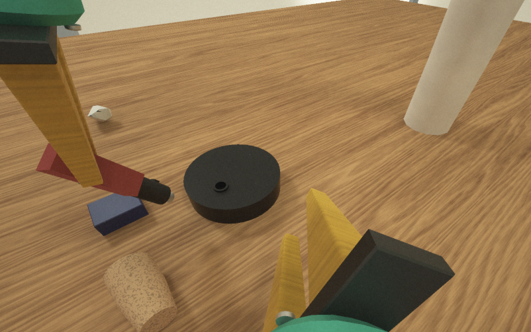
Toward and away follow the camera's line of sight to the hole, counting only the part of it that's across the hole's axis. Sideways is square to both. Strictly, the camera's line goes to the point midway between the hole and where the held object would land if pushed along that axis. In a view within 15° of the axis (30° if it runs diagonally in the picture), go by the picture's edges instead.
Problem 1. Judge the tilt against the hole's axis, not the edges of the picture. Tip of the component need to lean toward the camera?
Yes
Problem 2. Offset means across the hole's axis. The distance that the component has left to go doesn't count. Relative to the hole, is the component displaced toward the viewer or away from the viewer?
Toward the viewer
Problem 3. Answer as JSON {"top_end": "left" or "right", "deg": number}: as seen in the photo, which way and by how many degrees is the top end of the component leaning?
{"top_end": "left", "deg": 32}
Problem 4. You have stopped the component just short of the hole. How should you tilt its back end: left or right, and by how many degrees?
Right, 32°
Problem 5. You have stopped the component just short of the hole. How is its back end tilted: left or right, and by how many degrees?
Left, 32°
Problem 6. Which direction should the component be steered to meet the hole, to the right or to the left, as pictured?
It should be steered to the right.
